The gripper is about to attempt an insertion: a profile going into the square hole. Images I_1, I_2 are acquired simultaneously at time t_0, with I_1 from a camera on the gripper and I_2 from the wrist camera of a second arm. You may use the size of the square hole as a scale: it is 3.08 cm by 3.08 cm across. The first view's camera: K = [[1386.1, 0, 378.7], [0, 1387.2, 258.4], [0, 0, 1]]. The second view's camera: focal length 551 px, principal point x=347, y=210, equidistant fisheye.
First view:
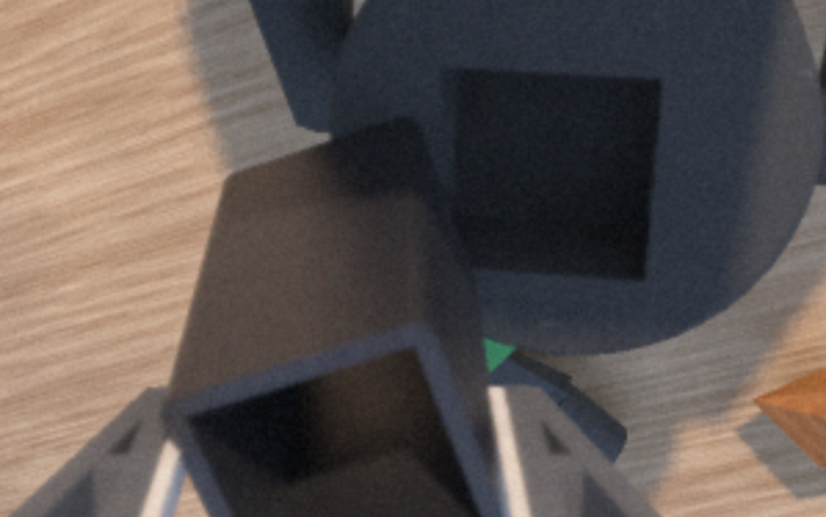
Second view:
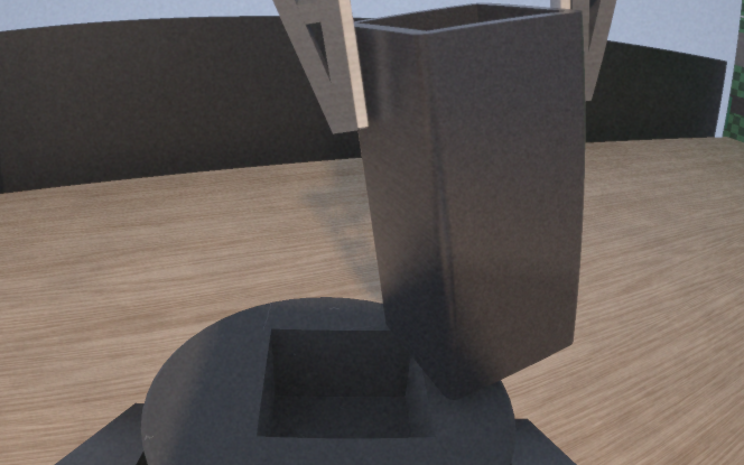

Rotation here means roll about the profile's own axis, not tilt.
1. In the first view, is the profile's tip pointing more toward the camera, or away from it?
away

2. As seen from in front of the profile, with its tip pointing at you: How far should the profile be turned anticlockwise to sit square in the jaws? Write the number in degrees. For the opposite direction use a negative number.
20
